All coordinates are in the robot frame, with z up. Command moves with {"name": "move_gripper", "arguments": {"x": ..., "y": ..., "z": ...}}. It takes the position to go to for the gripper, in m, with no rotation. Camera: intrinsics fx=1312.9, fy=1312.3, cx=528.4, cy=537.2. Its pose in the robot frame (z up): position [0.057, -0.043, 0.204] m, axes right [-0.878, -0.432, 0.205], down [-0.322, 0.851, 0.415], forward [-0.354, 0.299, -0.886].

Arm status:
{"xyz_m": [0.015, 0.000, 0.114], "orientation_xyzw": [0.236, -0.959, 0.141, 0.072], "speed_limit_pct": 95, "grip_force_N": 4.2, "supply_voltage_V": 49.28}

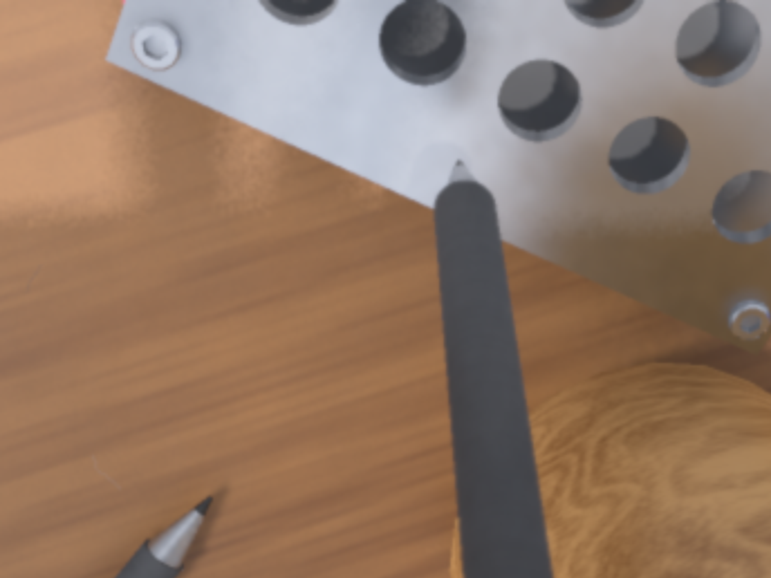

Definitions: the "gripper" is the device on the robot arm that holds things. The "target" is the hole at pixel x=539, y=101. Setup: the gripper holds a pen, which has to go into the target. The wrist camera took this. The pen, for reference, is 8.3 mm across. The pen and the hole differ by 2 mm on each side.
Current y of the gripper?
0.000
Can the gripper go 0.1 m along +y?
{"name": "move_gripper", "arguments": {"x": 0.015, "y": 0.100, "z": 0.114}}
